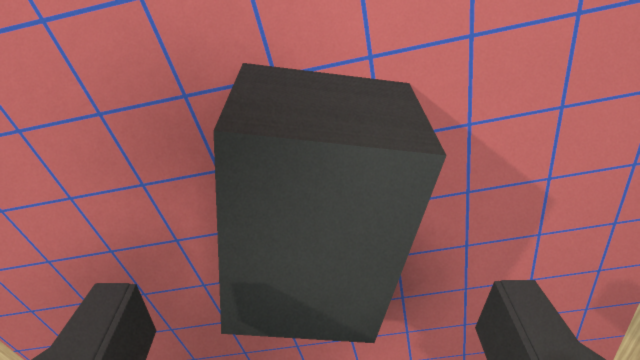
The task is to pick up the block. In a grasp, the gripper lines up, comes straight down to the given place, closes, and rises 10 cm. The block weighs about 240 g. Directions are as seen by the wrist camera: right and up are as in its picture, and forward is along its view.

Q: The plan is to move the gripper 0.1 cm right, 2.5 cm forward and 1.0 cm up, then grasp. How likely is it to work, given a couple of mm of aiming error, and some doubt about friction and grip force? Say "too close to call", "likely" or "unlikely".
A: likely

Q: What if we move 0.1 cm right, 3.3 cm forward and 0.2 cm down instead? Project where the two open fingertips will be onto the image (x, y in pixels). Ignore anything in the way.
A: (192, 283) and (448, 281)

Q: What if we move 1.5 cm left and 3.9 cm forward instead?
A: (152, 273) and (398, 271)

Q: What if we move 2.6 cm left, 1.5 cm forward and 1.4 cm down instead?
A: (87, 336) and (381, 333)

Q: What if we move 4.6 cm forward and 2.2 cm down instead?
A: (200, 323) and (433, 321)

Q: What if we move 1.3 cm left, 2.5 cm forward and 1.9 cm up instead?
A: (142, 227) and (413, 225)

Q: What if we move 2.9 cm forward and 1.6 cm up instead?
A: (183, 234) and (447, 233)
